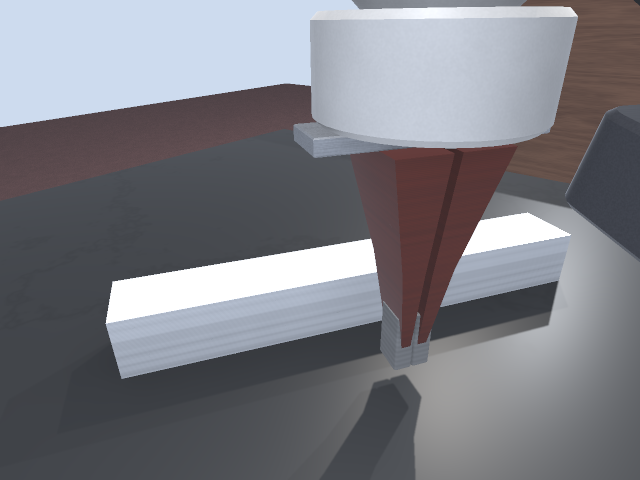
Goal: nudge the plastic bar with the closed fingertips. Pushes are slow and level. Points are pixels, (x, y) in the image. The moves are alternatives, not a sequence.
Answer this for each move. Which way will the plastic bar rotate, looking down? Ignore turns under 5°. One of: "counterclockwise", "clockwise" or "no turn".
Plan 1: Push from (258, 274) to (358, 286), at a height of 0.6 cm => no turn
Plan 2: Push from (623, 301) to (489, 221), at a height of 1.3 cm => counterclockwise
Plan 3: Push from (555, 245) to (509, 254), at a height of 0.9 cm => no turn
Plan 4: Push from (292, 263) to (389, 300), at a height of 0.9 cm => no turn
